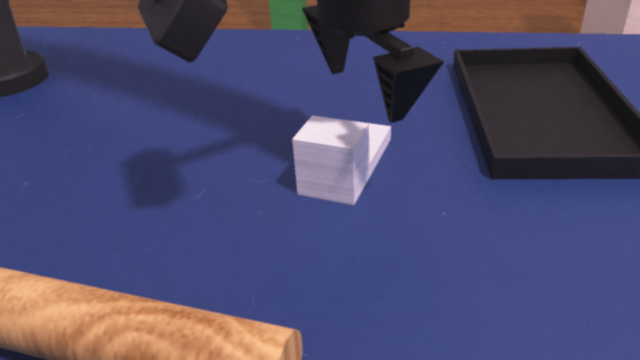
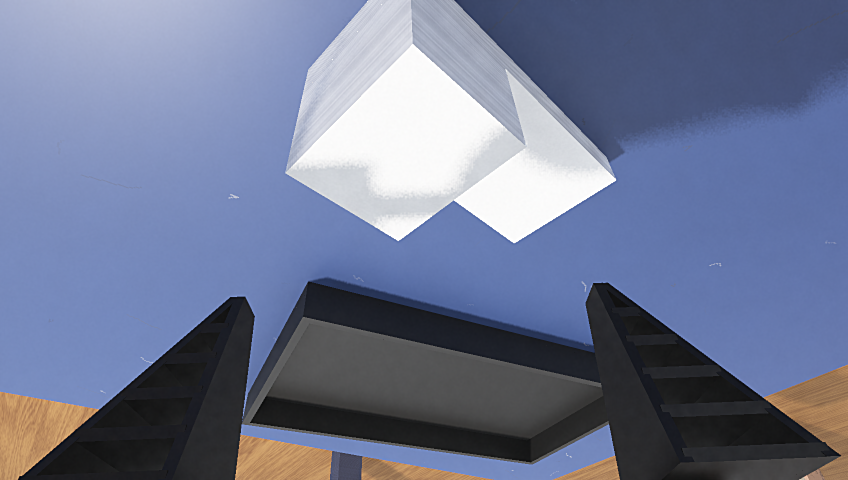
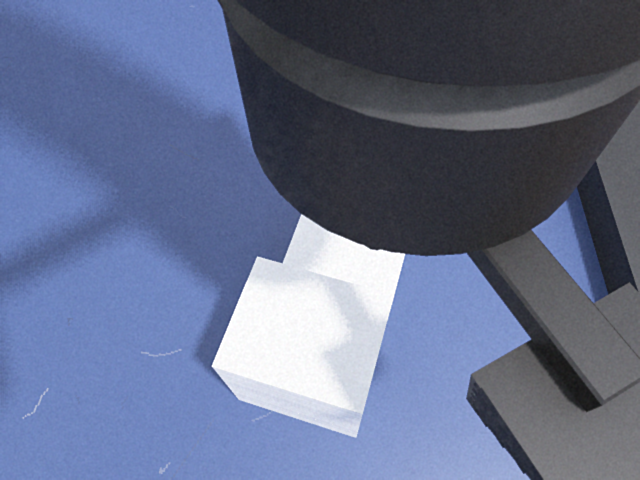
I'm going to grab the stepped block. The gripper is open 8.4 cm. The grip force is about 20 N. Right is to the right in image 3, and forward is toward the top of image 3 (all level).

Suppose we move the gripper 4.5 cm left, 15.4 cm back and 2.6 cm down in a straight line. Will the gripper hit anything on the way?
No.
